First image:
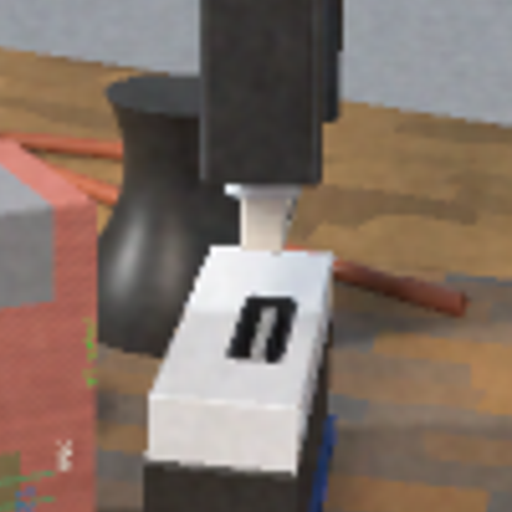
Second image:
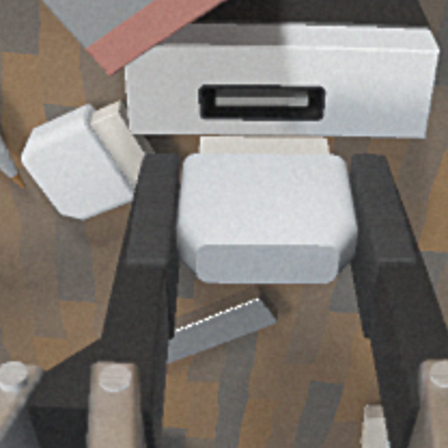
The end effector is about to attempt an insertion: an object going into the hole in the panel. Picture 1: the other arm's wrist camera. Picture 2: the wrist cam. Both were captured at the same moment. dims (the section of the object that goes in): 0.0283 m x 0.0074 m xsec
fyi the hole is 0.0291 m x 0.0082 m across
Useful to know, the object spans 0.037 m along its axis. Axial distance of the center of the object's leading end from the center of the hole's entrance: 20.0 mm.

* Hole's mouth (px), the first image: (263, 327)
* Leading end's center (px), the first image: (270, 225)
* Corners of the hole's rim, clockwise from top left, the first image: (251, 297), (293, 300), (277, 360), (231, 356)
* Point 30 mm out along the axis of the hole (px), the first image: (270, 172)
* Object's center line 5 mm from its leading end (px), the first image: (271, 199)
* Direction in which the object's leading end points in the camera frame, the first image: [-0.02, 0.96, 0.26]
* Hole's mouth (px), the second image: (262, 102)
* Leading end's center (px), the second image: (263, 150)
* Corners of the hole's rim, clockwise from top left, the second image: (202, 88), (321, 89), (319, 117), (203, 116)
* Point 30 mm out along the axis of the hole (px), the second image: (264, 175)
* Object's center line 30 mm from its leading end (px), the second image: (266, 238)
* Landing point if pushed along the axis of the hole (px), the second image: (261, 104)
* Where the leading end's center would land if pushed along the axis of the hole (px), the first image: (265, 327)
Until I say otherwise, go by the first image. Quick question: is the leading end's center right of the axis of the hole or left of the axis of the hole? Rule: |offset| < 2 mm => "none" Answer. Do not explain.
none
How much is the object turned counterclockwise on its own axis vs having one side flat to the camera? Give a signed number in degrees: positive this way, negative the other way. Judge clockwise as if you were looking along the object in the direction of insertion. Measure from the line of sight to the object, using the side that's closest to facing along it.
-6
